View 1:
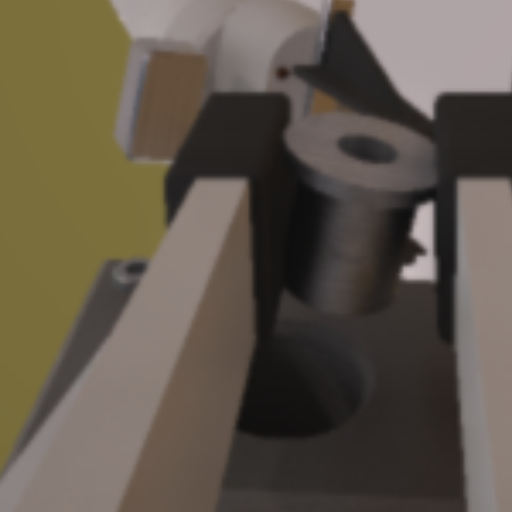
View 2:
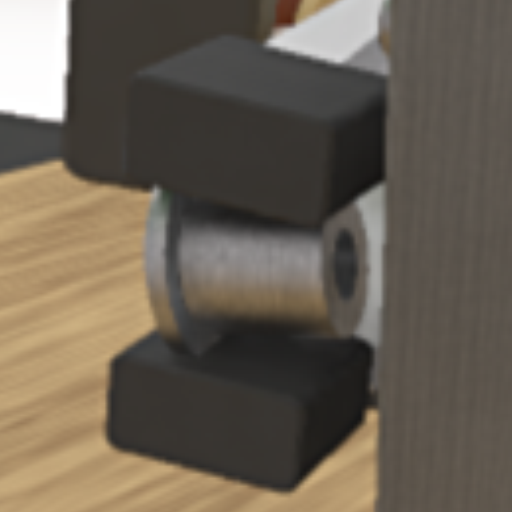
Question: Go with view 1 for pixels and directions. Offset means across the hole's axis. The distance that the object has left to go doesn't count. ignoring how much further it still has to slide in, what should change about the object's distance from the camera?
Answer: make it closer
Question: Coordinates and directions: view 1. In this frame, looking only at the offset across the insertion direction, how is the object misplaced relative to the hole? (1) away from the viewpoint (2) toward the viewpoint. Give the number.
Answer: 1
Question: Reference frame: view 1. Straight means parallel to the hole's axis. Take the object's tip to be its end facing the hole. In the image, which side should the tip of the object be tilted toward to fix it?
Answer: Right
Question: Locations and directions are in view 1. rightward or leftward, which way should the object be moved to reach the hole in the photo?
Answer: leftward
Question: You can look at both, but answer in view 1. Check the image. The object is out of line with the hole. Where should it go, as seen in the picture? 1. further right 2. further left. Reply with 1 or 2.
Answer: 2
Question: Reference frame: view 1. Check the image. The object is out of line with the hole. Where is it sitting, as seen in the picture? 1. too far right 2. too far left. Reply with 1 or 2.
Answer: 1
